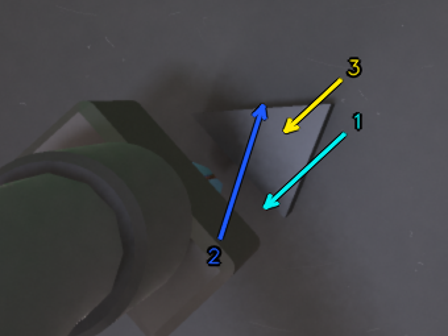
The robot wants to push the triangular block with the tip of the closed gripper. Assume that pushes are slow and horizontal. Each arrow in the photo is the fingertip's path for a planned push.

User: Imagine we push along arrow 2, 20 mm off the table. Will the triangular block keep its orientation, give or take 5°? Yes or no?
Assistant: No
